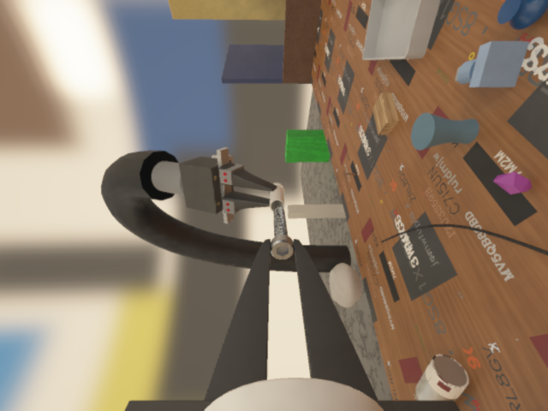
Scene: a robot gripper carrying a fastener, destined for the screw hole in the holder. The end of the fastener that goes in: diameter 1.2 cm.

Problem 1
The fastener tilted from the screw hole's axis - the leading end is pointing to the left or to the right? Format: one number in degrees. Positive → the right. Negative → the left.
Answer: -1

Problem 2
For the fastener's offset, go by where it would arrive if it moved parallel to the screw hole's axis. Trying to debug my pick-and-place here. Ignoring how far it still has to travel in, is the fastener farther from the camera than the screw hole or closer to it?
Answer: Farther

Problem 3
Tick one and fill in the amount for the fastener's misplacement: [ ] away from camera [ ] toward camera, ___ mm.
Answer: Away from camera, 2 mm

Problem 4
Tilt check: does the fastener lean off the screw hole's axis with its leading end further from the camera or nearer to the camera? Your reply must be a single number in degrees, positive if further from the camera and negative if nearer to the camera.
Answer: 0

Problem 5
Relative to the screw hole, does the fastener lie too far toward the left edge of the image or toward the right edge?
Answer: It lies too far toward the right edge.

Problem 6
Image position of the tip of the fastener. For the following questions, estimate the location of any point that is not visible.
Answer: [279, 211]

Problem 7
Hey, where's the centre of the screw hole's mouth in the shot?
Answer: [277, 206]

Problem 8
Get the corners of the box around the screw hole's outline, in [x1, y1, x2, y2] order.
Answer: [270, 200, 283, 211]

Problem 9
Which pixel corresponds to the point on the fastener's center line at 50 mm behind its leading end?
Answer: [281, 238]

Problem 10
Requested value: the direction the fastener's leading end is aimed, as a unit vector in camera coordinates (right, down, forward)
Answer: [-0.02, -0.43, 0.90]

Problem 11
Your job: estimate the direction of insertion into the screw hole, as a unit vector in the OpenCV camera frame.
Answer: [0.00, -0.43, 0.91]

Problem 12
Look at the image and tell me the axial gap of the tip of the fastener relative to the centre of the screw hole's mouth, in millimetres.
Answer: 9 mm

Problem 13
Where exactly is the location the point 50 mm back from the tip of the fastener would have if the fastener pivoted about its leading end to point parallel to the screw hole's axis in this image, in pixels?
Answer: [280, 238]

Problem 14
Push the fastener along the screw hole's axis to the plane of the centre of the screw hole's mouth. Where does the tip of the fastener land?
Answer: [278, 207]
